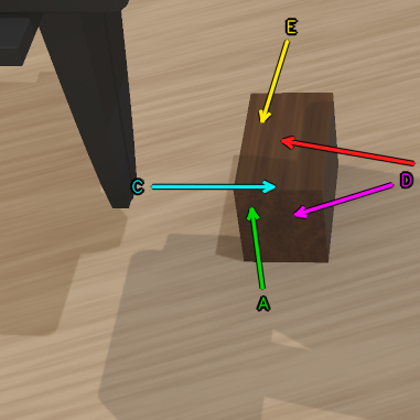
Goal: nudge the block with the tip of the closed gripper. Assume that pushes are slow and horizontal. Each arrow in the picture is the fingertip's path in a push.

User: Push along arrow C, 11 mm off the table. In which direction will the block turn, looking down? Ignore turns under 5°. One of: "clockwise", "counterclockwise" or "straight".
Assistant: straight
